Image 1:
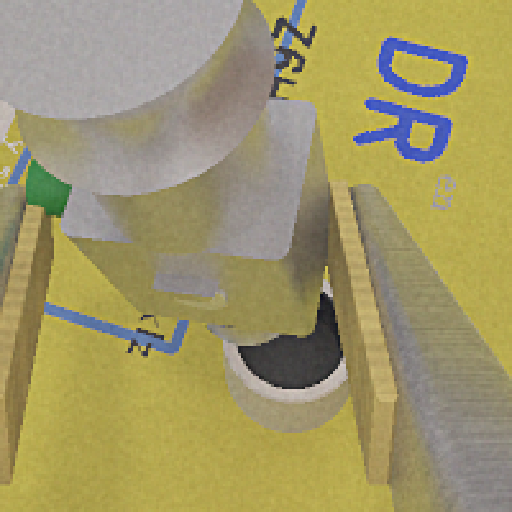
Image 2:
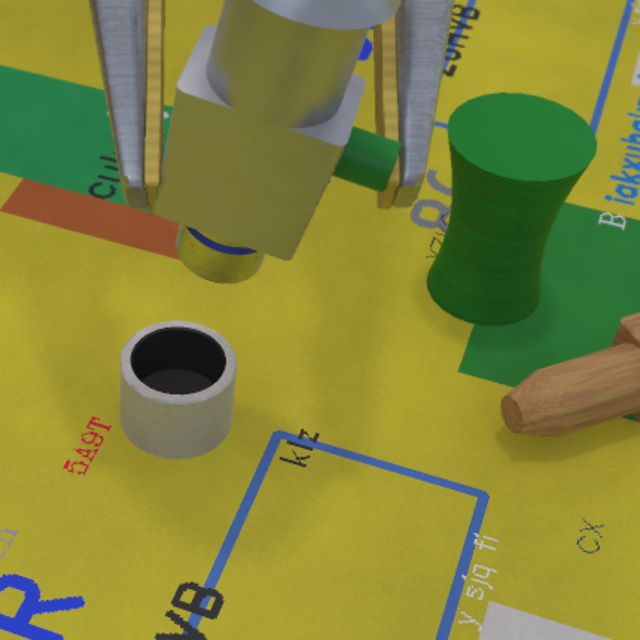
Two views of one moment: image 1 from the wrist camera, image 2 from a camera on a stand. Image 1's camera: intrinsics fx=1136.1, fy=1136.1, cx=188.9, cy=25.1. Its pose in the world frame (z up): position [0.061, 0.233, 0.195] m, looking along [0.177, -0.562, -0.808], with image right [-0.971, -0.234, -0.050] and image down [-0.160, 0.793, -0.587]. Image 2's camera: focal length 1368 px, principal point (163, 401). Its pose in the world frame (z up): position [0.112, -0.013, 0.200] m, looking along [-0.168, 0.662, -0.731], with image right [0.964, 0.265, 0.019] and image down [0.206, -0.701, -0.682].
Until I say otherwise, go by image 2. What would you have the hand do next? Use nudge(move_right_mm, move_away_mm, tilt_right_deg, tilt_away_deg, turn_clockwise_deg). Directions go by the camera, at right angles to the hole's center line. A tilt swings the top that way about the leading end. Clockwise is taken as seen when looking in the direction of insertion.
nudge(-6.3, -3.2, -11, 1, 0)
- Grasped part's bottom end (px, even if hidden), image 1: (251, 293)
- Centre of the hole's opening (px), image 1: (291, 333)
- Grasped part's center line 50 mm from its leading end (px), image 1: (160, 110)
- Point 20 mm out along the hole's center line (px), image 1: (294, 283)
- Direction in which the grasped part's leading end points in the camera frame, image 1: [0.24, 0.58, 0.77]
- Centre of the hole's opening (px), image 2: (178, 359)
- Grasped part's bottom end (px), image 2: (218, 253)
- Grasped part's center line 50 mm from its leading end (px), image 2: (296, 13)
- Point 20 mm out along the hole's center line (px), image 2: (181, 281)
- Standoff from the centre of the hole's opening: 24.0 mm
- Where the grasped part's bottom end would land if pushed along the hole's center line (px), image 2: (212, 349)
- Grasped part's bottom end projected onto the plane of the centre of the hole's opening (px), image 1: (252, 353)
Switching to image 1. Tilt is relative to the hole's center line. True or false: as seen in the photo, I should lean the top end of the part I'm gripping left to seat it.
False
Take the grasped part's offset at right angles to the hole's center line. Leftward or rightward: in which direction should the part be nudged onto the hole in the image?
Rightward
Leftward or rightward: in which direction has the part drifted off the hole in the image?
Leftward
